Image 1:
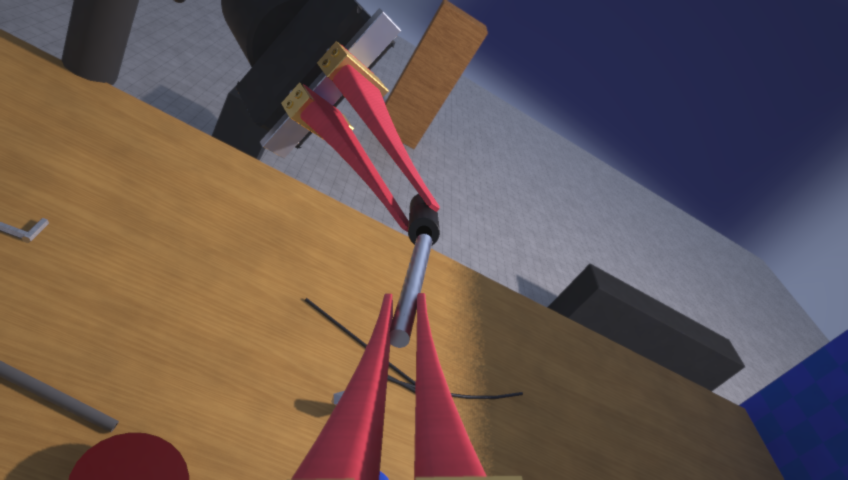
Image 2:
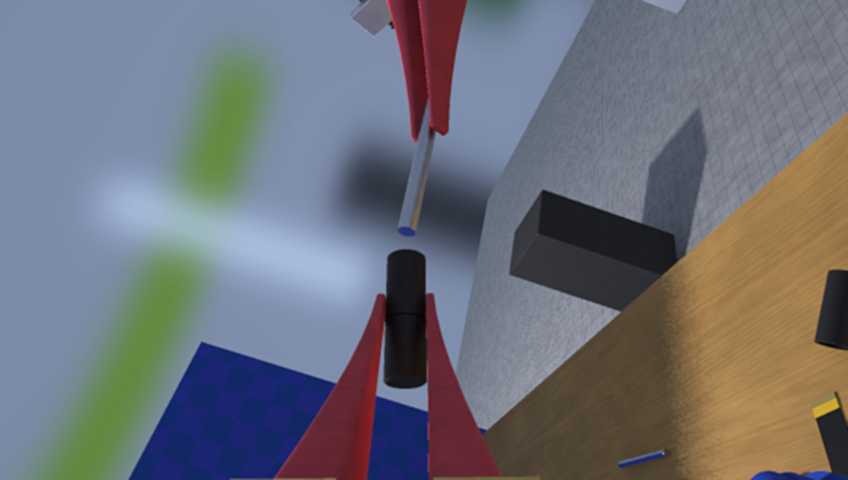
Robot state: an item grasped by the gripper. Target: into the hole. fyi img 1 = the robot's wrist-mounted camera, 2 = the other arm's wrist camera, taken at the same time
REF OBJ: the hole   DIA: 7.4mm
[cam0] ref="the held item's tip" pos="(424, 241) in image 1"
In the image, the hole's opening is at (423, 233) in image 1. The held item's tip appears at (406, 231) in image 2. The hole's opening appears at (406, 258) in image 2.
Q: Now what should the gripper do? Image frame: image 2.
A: Swing the item's tail end 10 degrees left, pivoting on its tip. Then slide it straight in.
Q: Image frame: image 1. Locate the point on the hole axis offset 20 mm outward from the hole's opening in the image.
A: (424, 248)
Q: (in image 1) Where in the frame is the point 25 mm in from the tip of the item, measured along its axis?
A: (416, 269)
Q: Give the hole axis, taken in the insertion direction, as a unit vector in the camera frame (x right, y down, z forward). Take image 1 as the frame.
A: [-0.01, -0.33, 0.95]
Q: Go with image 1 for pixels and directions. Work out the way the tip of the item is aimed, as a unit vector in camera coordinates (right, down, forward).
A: [0.12, -0.43, 0.89]
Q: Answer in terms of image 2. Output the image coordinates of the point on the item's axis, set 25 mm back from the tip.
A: (417, 180)
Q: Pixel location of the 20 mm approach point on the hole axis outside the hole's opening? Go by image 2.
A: (406, 213)
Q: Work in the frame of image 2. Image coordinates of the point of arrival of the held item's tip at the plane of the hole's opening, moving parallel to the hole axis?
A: (406, 258)
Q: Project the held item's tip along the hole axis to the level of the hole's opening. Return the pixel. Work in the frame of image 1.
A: (423, 233)
